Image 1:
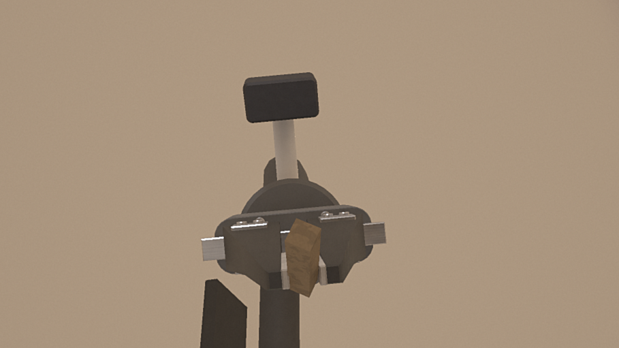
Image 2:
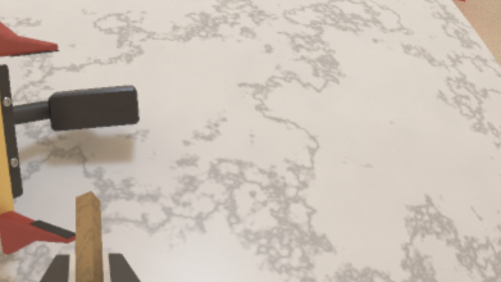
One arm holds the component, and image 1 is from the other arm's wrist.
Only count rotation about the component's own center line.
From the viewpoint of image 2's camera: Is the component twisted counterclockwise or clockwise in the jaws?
Counterclockwise

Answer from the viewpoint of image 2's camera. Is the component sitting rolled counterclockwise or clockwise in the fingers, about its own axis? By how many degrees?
Counterclockwise, 30 degrees

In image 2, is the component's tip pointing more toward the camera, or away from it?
Away
